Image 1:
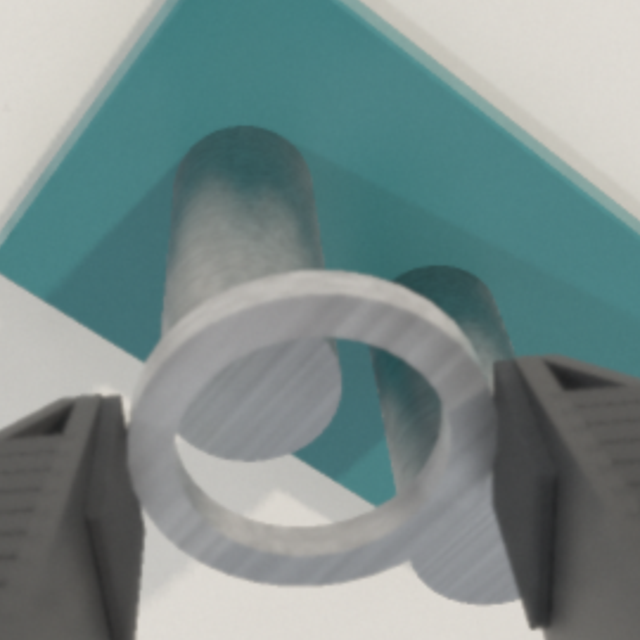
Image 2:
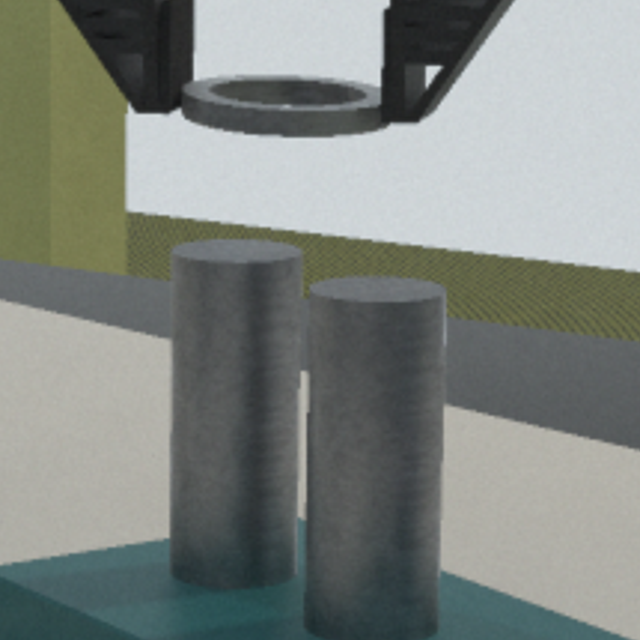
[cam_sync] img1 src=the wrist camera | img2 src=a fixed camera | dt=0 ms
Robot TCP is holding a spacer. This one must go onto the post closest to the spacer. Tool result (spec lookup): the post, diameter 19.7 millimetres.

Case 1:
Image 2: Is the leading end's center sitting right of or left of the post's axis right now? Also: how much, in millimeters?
right, 7 mm
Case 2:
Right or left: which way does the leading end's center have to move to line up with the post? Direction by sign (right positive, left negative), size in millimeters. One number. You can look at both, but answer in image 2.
-7
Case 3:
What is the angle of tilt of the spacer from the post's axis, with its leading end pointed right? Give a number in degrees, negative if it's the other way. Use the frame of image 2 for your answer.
-2
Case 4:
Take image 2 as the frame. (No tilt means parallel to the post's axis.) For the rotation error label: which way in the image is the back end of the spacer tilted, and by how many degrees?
Right, 2°
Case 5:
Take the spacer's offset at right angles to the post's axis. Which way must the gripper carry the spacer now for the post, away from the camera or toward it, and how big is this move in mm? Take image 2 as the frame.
Toward the camera, 7 mm.
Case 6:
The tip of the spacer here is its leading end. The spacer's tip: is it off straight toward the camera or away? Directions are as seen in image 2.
Away, by 2°.
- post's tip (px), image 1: [249, 388]
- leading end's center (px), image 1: [307, 425]
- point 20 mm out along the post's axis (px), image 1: [253, 508]
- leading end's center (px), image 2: [286, 118]
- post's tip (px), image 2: [236, 250]
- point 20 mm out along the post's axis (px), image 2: [238, 118]
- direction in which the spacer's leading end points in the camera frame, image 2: [-0.03, 0.96, 0.27]
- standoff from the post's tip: 19 mm
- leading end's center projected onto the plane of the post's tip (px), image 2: [285, 243]
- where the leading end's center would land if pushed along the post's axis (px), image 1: [296, 317]
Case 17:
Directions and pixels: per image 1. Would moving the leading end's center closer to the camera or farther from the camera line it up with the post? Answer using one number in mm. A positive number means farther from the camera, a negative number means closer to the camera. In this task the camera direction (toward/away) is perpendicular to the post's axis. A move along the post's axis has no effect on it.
8
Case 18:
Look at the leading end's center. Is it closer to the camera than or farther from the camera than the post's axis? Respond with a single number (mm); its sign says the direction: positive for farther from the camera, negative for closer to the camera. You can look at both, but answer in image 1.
-8
